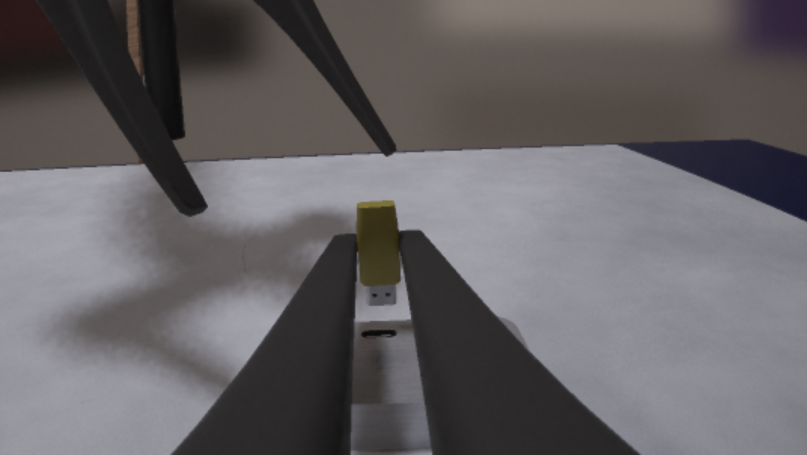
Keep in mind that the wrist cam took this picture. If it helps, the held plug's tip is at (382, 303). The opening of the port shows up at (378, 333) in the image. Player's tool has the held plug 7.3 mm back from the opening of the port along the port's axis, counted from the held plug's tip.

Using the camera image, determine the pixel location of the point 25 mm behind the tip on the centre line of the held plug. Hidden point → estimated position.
(376, 217)
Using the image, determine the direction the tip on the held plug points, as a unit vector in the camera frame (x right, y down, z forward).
[0.06, 0.98, 0.19]
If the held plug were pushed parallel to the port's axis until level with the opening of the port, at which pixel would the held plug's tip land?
(382, 326)
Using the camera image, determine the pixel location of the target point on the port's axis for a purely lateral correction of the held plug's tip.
(378, 310)
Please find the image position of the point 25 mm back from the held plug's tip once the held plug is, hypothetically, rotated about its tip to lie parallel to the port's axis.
(379, 217)
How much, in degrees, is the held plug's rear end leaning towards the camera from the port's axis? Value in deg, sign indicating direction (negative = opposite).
-1.4
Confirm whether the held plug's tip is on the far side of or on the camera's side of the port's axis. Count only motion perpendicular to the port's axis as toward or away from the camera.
far side
